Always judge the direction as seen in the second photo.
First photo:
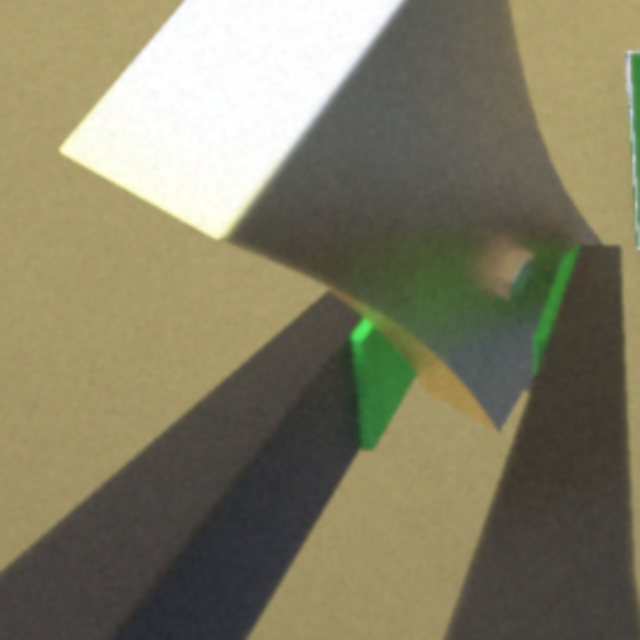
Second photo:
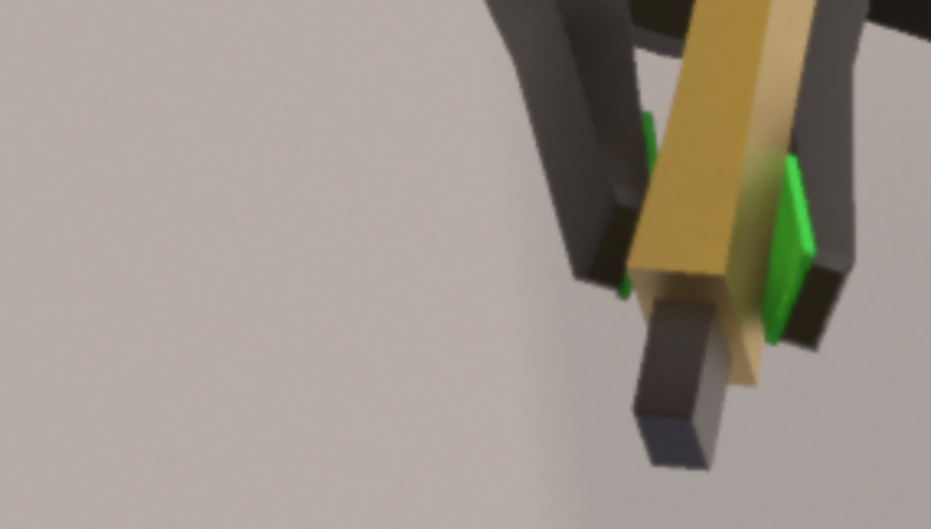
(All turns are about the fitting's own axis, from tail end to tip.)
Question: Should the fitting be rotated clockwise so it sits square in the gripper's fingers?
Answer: Yes

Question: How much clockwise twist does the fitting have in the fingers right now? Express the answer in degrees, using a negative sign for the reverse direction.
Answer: -27

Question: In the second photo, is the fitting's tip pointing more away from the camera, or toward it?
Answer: Toward
